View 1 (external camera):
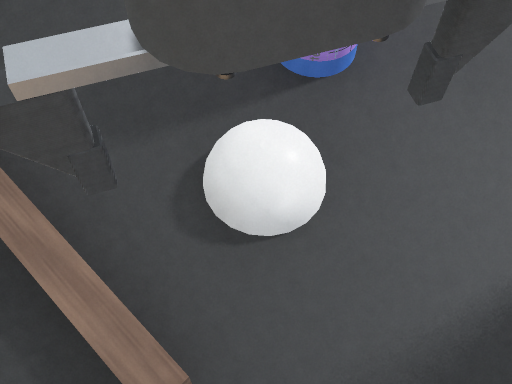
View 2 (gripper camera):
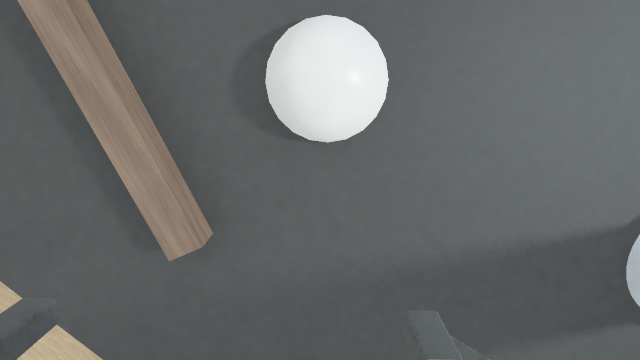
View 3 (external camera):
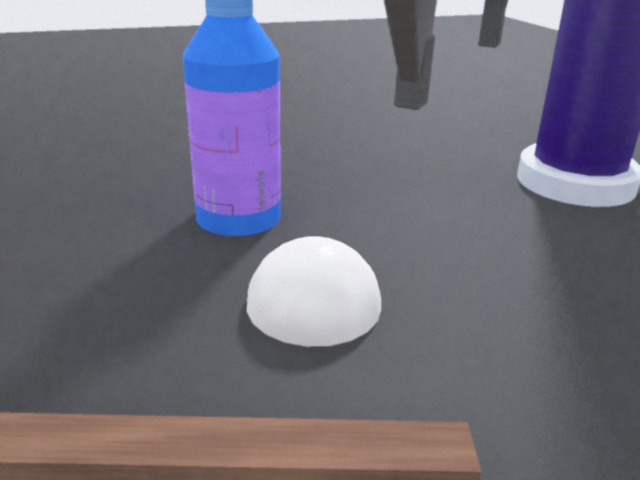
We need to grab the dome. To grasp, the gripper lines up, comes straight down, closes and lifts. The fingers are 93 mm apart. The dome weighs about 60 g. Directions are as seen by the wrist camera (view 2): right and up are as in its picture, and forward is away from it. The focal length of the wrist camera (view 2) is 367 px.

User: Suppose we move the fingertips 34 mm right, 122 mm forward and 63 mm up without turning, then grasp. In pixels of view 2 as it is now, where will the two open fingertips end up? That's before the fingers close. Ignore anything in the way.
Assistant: (258, 133) and (412, 138)

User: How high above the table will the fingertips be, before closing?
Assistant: 7 mm

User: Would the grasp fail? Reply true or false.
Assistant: true
